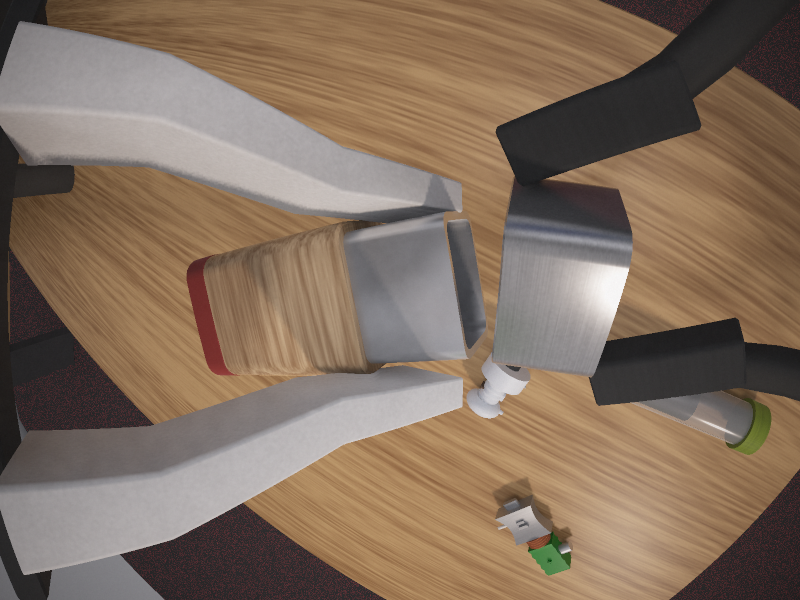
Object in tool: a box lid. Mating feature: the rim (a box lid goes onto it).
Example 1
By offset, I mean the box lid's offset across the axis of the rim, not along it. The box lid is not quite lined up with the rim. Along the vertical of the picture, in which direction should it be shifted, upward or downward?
Downward
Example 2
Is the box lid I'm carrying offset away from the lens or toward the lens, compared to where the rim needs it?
It's offset toward the lens.
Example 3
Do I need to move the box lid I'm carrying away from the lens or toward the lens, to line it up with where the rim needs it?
I need to move it away from the lens.
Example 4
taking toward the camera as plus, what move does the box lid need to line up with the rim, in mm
-5.0 mm
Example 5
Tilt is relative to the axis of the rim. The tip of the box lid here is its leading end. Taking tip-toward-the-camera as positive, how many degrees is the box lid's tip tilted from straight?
9 degrees
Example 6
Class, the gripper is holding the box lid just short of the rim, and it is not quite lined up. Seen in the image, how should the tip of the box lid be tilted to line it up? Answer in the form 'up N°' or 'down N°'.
down 14°
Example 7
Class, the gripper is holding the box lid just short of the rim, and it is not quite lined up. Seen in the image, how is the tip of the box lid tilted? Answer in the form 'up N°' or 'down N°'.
up 14°
